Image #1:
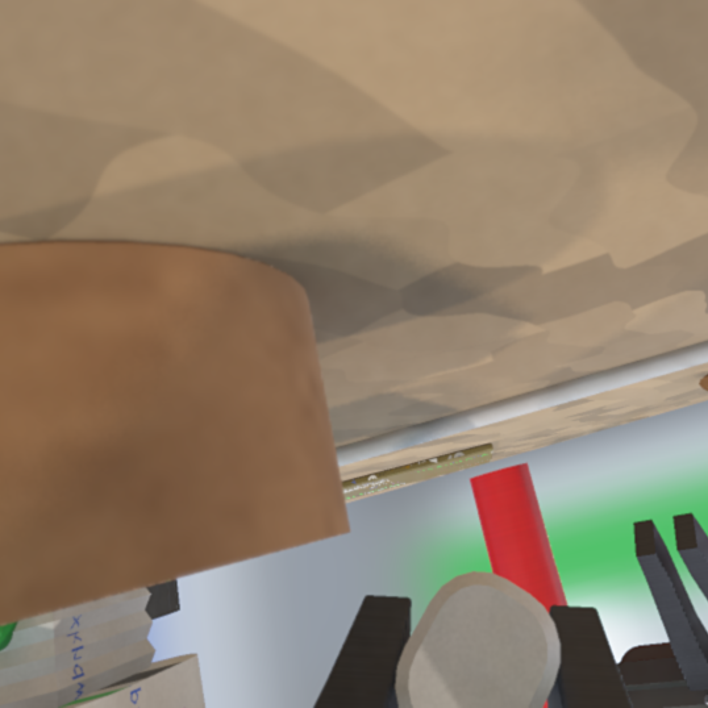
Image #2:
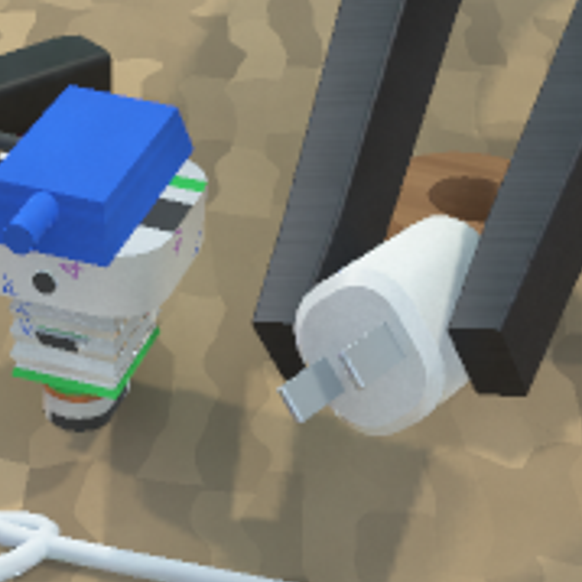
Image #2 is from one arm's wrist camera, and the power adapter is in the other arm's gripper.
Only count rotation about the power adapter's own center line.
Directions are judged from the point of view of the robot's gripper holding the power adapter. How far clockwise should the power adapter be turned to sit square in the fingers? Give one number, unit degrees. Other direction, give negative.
-28
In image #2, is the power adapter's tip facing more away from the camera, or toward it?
Toward
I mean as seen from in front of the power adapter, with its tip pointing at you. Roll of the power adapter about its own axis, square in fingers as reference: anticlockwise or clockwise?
Anticlockwise
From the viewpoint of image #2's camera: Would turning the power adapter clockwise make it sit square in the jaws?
Yes
